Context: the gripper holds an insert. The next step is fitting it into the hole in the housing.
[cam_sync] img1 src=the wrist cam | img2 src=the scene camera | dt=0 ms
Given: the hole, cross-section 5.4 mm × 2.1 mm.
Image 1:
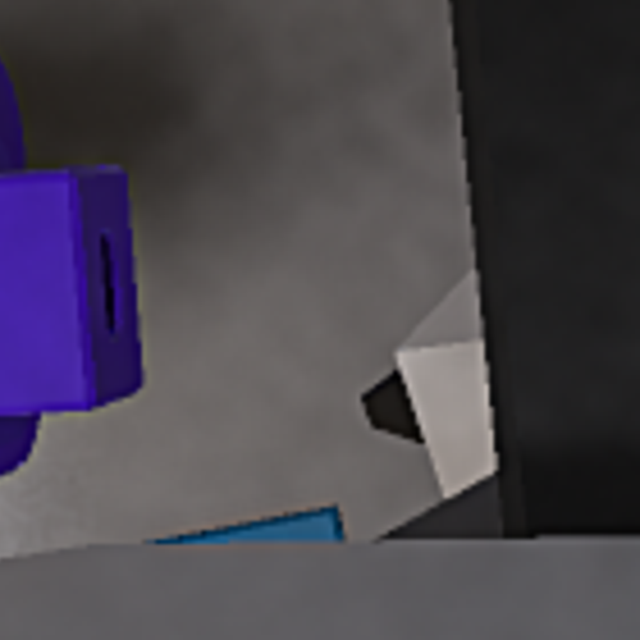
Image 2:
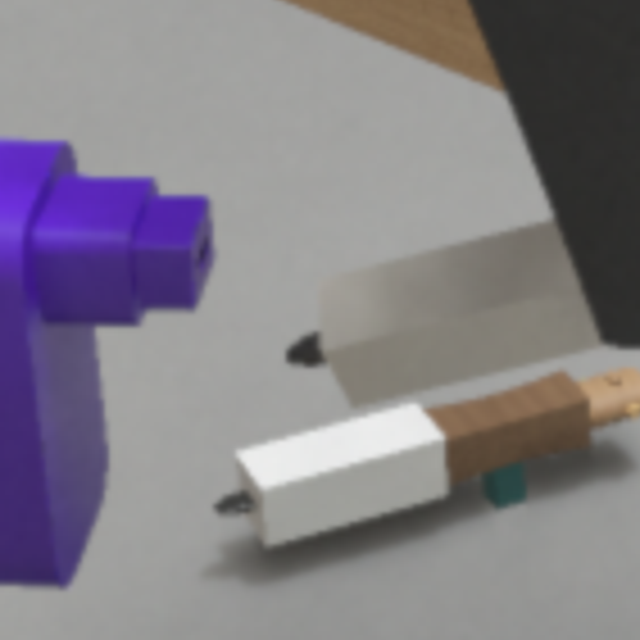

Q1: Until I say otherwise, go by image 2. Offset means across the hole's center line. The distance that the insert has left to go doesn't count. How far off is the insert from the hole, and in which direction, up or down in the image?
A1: 11 mm down
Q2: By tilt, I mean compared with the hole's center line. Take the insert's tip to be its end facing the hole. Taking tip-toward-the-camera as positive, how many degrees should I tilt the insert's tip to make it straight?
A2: 4 degrees
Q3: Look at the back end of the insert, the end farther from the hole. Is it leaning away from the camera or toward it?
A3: Toward it
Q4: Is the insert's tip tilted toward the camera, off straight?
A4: No.
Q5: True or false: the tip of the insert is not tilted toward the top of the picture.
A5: True
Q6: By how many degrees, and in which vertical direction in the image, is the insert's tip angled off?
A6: 16° down
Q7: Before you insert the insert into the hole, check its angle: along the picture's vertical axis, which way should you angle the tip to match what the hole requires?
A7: Up
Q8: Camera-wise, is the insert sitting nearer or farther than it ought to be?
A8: nearer
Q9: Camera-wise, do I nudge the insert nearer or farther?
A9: farther
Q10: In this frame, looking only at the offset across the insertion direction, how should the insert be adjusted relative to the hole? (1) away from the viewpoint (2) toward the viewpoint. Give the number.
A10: 1
